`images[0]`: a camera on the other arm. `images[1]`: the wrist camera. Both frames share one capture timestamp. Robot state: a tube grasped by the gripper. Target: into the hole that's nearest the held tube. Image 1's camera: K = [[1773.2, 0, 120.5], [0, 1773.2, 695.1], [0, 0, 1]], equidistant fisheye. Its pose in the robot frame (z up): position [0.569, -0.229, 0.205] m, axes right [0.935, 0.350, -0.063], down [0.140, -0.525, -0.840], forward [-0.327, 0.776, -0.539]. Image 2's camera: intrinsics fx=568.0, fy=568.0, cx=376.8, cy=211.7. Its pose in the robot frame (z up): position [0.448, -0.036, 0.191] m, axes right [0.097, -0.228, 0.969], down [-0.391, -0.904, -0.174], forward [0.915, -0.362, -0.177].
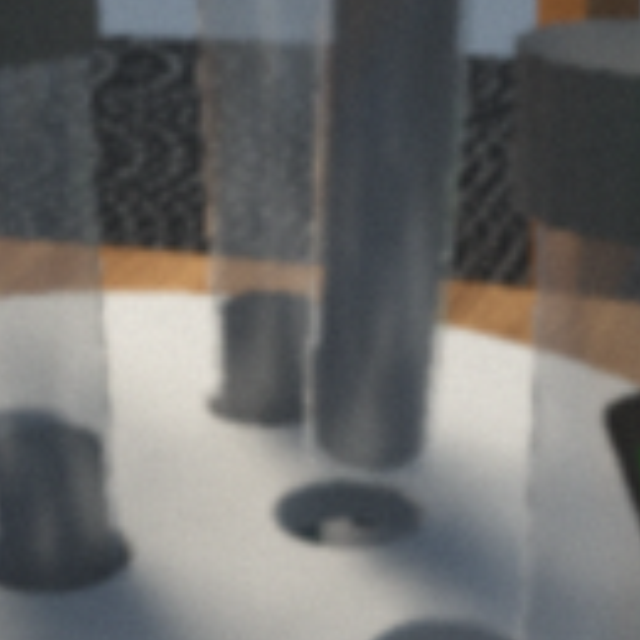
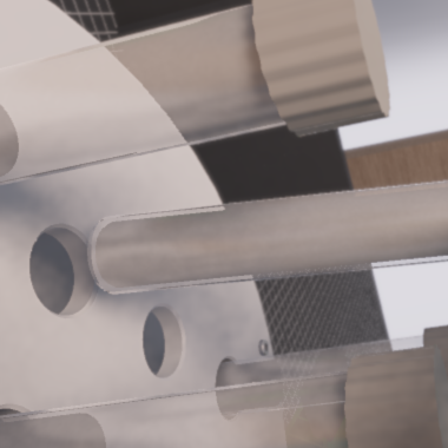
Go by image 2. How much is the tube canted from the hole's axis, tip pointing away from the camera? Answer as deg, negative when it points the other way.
-7
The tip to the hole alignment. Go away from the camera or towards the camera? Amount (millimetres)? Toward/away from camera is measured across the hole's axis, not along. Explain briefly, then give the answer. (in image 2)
Image 2: tip at (107,255), hole at (67,270)
Image 1: tip at (368,450), hole at (349,511)
Let g be the gap along the axis, d the offset away from image 2's camera, and s the offset downward in image 2
s ≈ -1.3 mm
In image 2 it looks 6.3 mm out along the axis: 0.77 g + 0.63 d = 6.3
In image 1 it looks 6.3 mm out along the axis: 0.89 g - 0.26 d - 0.37 s = 6.3
Solving: g = 7.0 mm, d = 1.5 mm
Final answer: towards, 1.5 mm
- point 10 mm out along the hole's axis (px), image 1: (349,424)
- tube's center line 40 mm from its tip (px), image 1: (392,87)
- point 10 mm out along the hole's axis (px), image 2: (119,261)
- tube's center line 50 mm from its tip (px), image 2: (397,226)
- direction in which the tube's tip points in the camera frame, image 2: [-0.99, 0.10, 0.05]
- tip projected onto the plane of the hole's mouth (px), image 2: (71,261)
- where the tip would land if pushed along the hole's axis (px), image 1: (368,511)
